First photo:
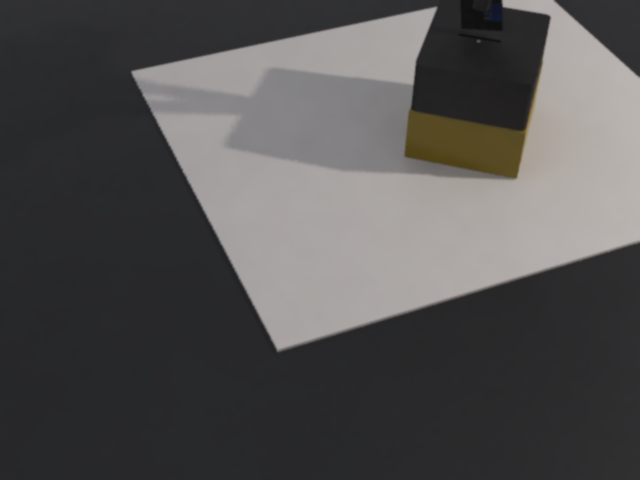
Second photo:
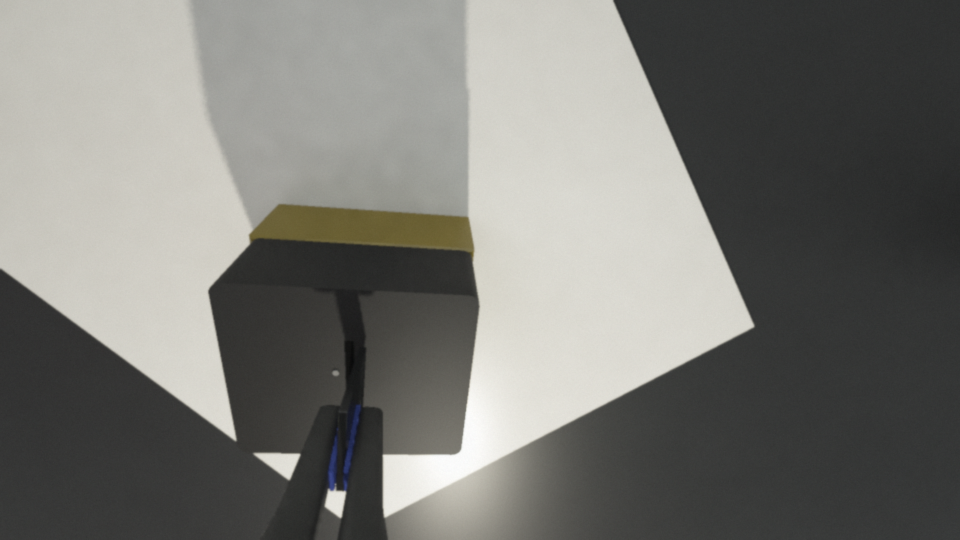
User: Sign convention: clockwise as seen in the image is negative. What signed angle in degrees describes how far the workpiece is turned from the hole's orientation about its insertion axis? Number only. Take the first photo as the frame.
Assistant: -2
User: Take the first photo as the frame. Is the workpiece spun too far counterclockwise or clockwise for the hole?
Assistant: Clockwise
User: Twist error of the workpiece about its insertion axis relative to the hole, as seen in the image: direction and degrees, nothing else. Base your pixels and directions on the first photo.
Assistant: clockwise 2°
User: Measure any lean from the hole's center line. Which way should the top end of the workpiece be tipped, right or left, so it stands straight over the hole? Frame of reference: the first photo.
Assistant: It should be tipped right.
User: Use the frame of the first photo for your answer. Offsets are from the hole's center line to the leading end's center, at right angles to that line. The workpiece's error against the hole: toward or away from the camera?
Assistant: Away
